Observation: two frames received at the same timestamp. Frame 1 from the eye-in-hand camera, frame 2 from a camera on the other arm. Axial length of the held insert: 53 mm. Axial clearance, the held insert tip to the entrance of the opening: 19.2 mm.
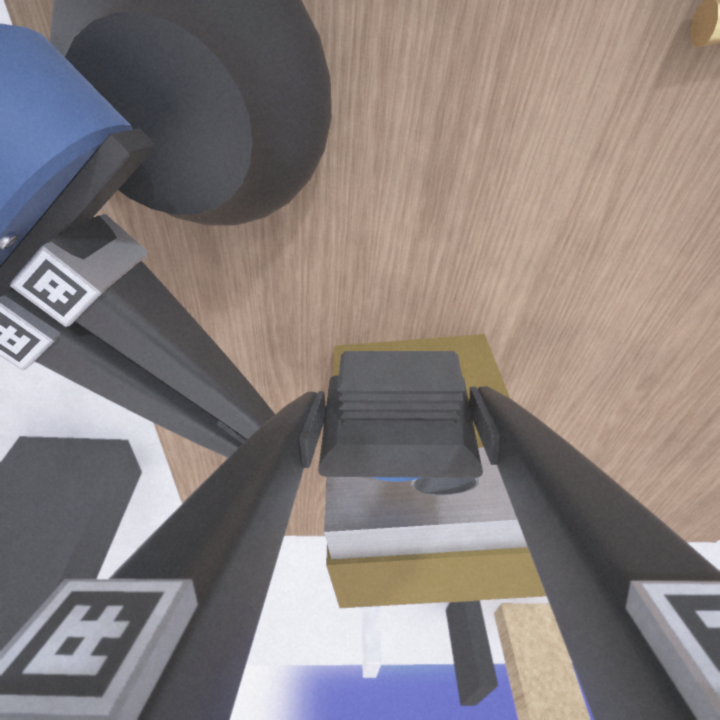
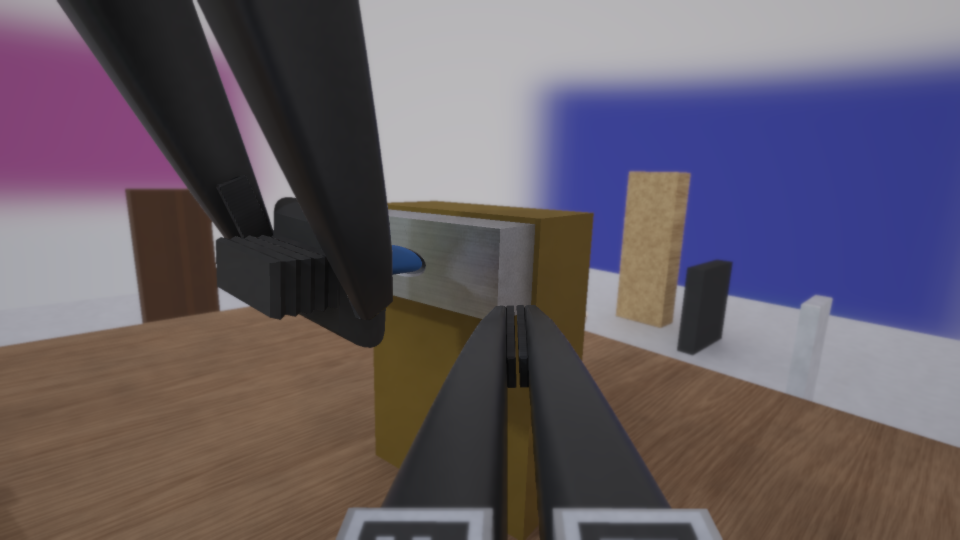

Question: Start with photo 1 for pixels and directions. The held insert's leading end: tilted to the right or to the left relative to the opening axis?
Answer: left

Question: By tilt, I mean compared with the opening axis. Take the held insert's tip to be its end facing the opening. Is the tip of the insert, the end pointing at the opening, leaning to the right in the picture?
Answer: No

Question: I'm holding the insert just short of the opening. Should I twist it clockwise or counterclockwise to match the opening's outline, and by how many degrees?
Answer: Counterclockwise, 3 degrees.

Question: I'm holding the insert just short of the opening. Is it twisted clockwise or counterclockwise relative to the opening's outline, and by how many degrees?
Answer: Clockwise, 3 degrees.

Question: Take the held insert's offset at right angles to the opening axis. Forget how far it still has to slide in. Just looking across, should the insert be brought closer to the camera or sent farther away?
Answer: farther away

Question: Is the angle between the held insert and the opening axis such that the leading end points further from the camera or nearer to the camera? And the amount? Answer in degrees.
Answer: further, 1°
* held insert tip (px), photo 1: (396, 471)
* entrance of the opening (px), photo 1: (445, 481)
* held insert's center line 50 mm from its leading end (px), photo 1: (399, 375)
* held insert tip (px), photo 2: (399, 257)
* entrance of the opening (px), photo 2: (401, 261)
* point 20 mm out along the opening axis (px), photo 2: (362, 268)
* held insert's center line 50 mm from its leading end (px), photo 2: (254, 274)
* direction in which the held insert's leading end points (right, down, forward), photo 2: [0.64, -0.11, 0.76]
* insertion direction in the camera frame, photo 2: [0.61, -0.15, 0.78]
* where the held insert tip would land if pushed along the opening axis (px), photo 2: (437, 251)
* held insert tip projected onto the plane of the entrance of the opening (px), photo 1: (397, 499)

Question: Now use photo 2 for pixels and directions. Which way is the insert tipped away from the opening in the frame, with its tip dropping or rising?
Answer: dropping

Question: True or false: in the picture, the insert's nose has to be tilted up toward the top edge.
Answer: True
